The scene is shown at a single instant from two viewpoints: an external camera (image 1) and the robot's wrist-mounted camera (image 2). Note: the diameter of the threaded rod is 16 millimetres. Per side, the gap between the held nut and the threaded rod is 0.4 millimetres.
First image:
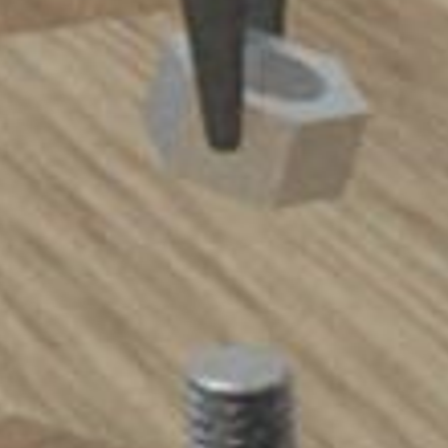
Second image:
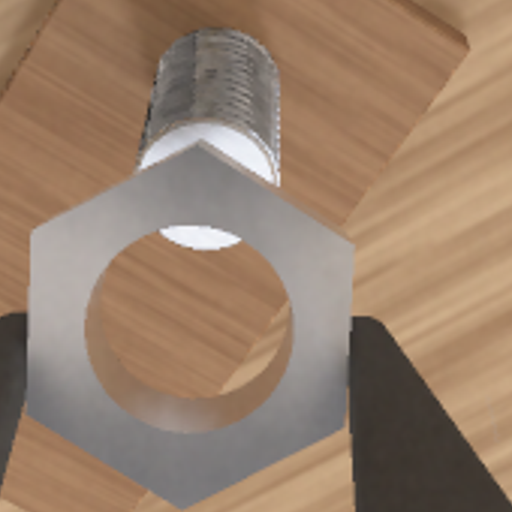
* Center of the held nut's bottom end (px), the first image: (240, 160)
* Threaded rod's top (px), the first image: (238, 364)
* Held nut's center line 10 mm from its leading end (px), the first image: (260, 96)
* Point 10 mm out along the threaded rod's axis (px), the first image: (235, 297)
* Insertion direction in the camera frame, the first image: [0.05, 0.95, 0.32]
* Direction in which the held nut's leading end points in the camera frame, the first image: [-0.27, 0.88, 0.39]
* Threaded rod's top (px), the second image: (205, 187)
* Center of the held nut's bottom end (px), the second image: (195, 305)
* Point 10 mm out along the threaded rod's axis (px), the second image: (200, 226)
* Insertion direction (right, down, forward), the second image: [0.00, -0.44, 0.90]
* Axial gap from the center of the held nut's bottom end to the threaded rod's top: 30.2 mm
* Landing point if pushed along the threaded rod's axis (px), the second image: (210, 173)
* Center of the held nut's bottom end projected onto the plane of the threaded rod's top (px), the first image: (249, 366)
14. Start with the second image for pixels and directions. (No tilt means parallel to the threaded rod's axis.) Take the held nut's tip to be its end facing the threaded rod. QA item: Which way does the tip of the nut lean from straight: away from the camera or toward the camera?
The tip leans 19.3° away from the camera.
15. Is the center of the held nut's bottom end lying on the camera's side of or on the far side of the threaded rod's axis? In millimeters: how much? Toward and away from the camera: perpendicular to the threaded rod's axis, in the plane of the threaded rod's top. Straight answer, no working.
Camera's side, 1.7 mm
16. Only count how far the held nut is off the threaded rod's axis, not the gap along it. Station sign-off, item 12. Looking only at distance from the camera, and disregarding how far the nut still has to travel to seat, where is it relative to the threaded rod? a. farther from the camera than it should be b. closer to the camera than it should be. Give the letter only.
b
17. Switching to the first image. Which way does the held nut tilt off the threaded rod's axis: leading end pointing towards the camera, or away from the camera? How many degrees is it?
Away, 5.3°
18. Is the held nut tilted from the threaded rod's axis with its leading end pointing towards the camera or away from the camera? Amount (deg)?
Away, 5.3°
